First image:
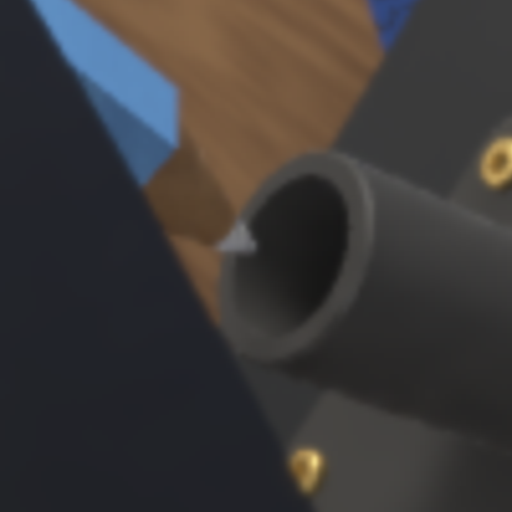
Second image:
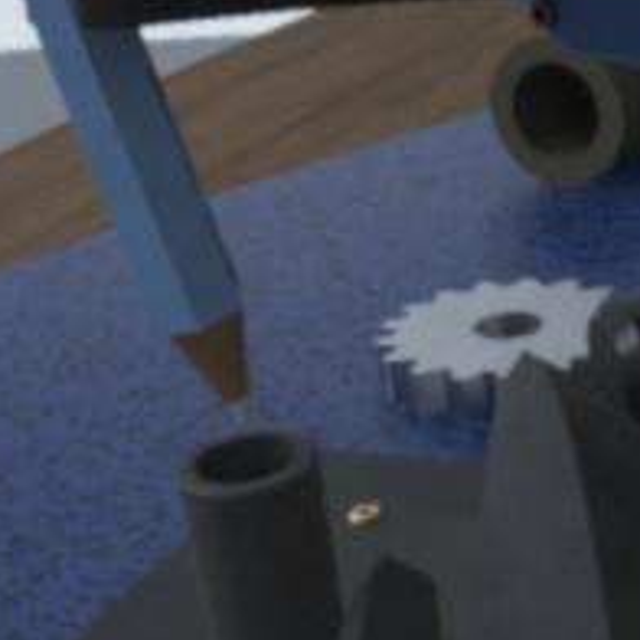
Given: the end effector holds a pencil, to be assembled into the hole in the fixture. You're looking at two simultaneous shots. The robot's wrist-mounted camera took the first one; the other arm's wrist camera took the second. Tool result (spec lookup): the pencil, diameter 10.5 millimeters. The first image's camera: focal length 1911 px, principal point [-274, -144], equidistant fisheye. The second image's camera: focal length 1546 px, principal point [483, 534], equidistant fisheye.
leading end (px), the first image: [249, 249]
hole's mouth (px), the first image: [289, 255]
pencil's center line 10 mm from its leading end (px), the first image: [153, 173]
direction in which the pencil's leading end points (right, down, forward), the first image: [0.75, 0.59, 0.28]
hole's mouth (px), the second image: [246, 458]
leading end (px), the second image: [247, 422]
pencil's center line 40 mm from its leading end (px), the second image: [107, 79]
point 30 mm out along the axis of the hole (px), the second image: [200, 196]
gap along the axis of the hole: 4.0 mm
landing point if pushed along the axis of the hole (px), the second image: [253, 455]
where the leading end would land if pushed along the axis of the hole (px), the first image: [291, 266]
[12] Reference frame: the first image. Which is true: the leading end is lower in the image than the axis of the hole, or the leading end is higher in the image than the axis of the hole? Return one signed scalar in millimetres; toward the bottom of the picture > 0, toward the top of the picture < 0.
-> 0.6
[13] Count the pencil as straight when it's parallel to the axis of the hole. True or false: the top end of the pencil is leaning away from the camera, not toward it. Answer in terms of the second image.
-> True
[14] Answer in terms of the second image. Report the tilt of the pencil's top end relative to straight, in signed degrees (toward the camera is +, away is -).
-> -5°
